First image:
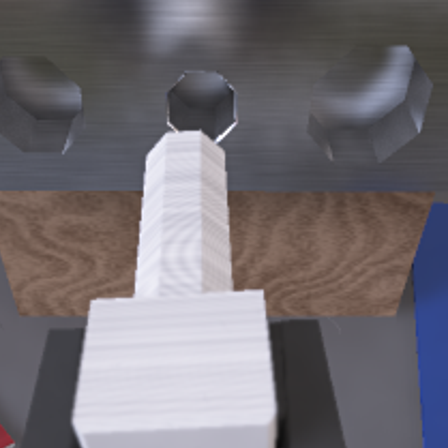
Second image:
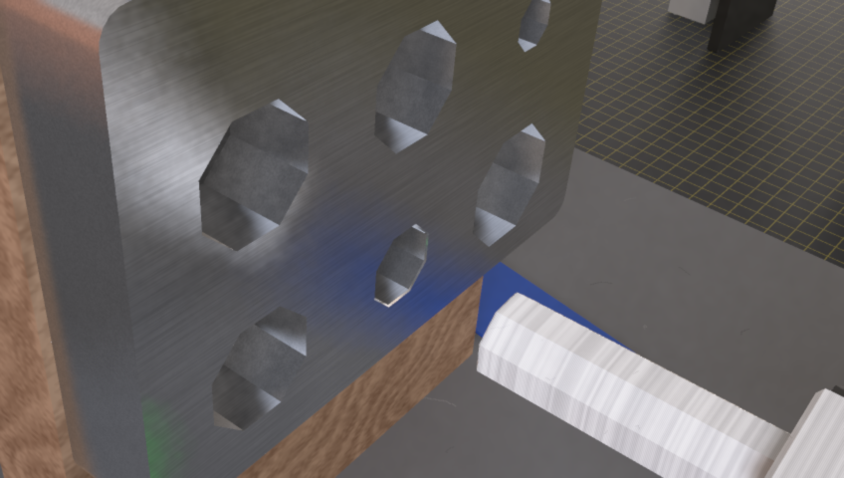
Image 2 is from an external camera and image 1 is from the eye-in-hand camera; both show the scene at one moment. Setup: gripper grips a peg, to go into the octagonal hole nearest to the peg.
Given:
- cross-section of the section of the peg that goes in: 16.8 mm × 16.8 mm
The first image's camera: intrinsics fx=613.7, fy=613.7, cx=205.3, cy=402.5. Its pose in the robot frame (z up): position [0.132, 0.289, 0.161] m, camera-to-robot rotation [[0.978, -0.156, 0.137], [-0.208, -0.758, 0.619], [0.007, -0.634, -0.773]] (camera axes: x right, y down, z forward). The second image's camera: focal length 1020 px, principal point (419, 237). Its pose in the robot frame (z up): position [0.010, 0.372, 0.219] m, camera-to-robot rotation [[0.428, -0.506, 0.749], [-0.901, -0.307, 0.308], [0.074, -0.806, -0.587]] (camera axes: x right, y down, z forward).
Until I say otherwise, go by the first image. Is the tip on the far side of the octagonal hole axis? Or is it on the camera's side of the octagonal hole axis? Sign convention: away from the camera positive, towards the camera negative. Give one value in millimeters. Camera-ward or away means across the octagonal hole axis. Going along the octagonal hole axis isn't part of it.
0
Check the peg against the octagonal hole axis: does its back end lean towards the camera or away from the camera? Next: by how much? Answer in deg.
1 degree away
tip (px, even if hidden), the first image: (186, 167)
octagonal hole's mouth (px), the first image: (201, 108)
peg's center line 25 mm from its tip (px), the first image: (186, 237)
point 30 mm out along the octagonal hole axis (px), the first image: (202, 173)
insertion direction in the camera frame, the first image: [-0.01, -0.77, 0.63]
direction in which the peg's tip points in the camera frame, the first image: [-0.01, -0.78, 0.62]
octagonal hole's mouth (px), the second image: (402, 266)
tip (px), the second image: (501, 332)
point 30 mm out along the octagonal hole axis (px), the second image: (523, 330)
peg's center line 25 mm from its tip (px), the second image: (615, 394)
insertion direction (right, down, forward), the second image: [-0.80, -0.40, 0.45]
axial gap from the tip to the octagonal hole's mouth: 27 mm
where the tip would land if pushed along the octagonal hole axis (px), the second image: (392, 274)
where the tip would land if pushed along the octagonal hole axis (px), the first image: (188, 109)
